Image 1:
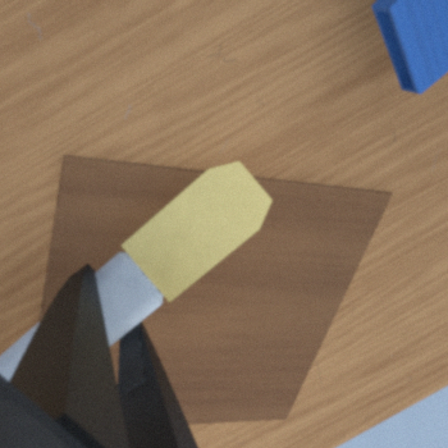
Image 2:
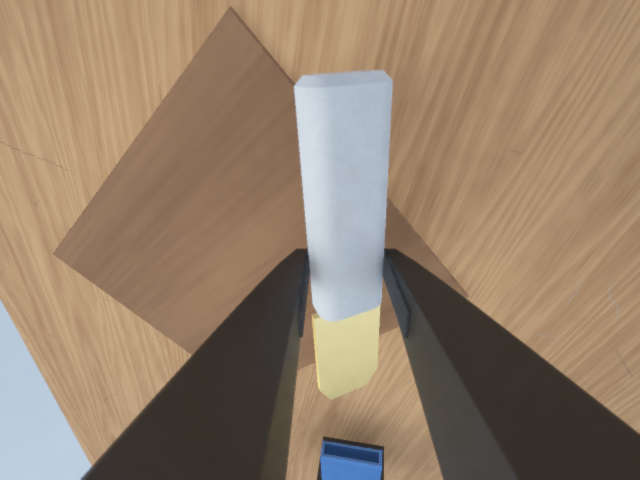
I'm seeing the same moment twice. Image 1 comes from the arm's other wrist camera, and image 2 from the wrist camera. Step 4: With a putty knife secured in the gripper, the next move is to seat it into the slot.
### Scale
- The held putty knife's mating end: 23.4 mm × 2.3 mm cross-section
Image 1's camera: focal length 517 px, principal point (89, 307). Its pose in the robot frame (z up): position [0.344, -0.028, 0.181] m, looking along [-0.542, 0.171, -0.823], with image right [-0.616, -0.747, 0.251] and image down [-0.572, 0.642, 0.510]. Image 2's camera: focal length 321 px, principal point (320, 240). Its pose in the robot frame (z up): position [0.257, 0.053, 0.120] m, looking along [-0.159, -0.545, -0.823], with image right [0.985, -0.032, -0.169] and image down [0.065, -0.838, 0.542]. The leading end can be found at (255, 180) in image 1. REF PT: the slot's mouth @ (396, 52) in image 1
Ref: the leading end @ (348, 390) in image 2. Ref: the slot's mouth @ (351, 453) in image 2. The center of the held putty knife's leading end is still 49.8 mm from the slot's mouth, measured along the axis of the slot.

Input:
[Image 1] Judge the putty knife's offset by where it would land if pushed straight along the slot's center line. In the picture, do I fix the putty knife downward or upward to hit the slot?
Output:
Fix it upward in the picture.
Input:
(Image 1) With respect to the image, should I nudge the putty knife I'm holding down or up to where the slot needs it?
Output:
up
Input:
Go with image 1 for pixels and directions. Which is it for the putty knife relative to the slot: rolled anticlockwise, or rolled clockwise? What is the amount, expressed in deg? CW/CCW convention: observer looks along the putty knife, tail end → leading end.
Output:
anticlockwise, 32 deg
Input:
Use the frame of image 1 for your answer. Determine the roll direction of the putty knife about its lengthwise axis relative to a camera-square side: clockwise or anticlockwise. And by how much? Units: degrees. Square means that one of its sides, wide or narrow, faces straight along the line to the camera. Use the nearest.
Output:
clockwise, 2 deg
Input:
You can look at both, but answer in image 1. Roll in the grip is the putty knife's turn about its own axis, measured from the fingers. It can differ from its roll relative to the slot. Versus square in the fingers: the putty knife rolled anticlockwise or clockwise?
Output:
anticlockwise
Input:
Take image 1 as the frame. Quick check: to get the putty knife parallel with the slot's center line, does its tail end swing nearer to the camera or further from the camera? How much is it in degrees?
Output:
nearer, 4 deg
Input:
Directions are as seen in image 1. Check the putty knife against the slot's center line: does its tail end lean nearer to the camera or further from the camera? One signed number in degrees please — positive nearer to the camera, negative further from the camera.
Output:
-4
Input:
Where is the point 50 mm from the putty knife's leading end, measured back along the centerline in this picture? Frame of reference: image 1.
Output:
(127, 288)
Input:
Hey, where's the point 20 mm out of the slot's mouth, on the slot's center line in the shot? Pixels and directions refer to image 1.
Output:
(336, 103)
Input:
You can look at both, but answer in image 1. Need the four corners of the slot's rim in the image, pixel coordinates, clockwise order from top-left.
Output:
(375, 11), (387, 12), (414, 90), (403, 87)
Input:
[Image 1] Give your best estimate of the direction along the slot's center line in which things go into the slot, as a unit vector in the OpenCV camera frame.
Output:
[0.75, -0.64, -0.17]
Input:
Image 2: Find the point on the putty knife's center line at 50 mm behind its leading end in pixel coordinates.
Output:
(346, 286)
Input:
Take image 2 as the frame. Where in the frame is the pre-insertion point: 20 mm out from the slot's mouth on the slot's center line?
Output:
(352, 431)
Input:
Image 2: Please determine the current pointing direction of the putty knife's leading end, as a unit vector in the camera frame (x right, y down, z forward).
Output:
[0.05, 0.87, 0.49]
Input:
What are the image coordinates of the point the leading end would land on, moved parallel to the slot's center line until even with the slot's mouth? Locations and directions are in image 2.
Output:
(346, 452)
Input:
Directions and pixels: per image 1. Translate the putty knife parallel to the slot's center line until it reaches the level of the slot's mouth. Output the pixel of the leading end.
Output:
(398, 58)
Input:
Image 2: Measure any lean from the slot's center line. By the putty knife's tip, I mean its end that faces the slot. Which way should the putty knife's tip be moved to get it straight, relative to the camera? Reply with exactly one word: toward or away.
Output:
away
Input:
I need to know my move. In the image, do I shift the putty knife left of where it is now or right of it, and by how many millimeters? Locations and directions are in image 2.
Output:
Right of it, 2.2 mm
